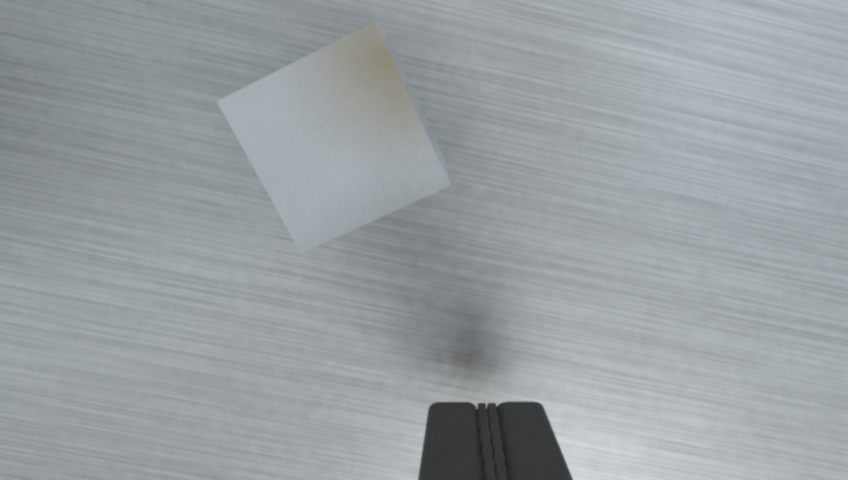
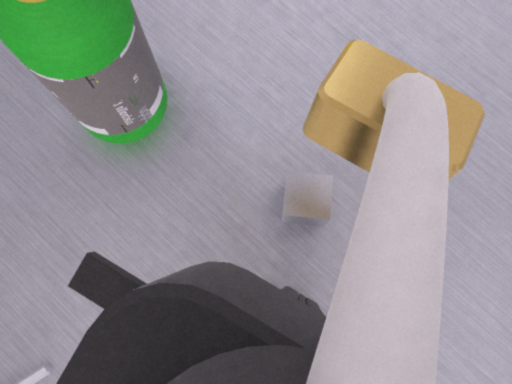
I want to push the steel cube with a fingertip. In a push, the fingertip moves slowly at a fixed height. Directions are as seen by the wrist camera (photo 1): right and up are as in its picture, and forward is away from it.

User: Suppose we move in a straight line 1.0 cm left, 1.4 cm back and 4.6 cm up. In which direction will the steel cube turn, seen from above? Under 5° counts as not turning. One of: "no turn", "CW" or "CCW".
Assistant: CCW
